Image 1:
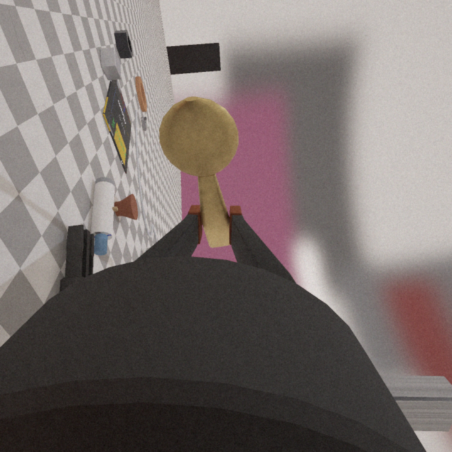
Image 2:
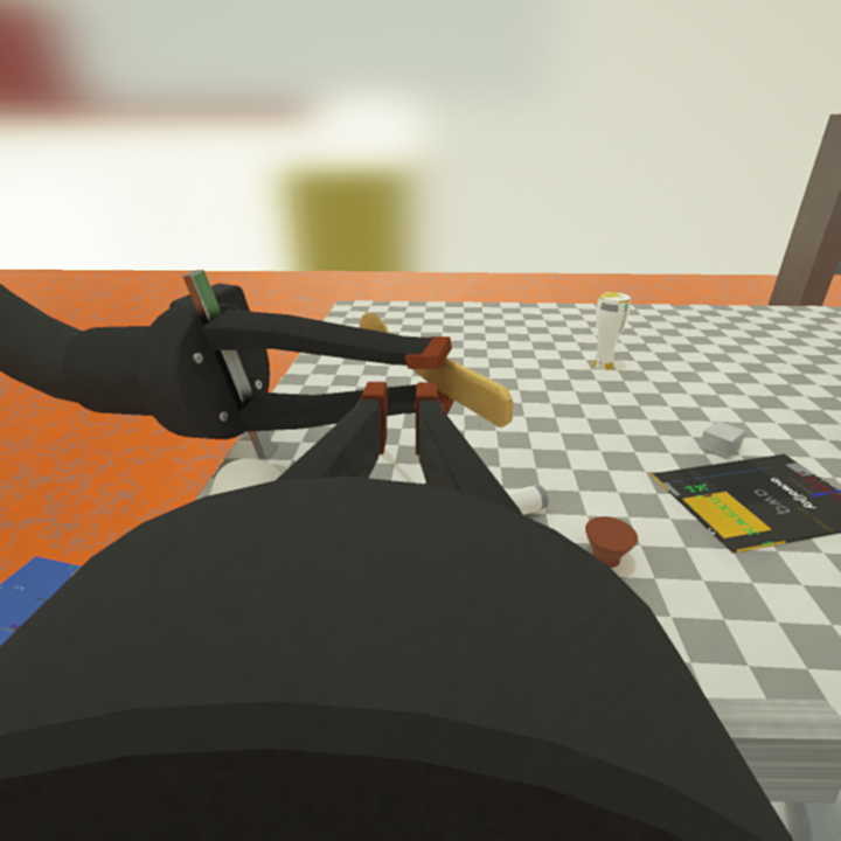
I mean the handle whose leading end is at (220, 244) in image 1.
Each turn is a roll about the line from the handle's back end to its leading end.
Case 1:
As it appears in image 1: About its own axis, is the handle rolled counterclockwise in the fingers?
yes

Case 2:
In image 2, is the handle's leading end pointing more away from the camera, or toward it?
toward

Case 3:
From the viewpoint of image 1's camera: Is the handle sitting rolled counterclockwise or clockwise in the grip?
counterclockwise

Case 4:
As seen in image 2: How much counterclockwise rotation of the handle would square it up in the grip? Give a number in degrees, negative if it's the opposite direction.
9

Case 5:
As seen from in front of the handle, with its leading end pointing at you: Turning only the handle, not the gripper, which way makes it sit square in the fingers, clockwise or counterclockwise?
counterclockwise
